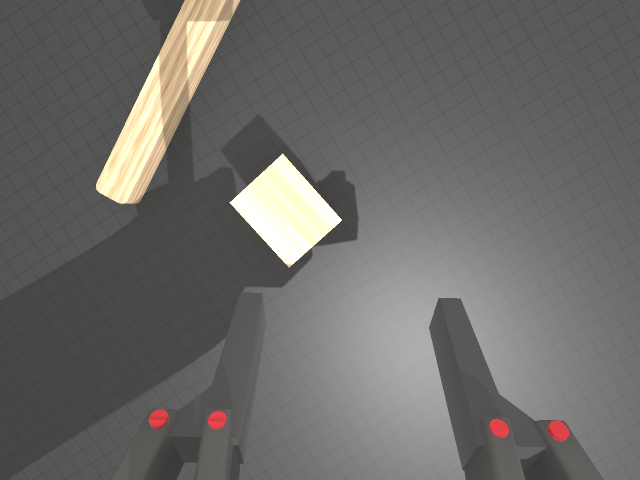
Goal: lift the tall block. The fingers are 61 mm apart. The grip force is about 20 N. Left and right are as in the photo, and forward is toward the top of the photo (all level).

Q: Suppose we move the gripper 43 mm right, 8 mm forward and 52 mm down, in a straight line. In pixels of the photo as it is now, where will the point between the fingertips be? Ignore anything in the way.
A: (430, 265)

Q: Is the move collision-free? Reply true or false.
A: true

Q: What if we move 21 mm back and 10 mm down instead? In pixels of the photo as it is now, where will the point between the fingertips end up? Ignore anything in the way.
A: (346, 356)

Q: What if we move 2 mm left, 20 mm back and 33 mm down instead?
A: (338, 333)
